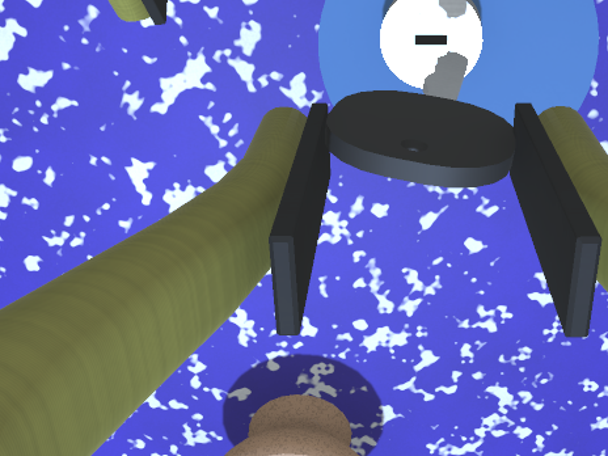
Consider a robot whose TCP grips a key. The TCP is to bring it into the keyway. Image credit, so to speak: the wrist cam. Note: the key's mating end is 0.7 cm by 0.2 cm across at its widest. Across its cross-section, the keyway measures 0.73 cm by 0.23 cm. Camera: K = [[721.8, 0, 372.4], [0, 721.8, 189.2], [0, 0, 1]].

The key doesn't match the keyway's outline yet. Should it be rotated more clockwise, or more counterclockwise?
It should be rotated more counterclockwise.
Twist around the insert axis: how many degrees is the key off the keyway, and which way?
8°, clockwise
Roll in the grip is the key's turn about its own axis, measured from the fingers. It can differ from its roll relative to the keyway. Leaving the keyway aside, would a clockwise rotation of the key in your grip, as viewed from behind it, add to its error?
Yes
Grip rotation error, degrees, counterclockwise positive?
-8°
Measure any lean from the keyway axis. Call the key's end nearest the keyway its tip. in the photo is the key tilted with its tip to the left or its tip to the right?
right
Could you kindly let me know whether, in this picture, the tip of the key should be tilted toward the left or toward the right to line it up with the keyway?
The tip should be tilted toward the left.
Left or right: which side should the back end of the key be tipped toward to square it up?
Right
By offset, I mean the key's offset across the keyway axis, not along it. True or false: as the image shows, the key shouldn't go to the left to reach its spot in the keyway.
False
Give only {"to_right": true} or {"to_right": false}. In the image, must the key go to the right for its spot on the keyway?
{"to_right": false}
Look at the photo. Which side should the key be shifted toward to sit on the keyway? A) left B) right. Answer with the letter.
A
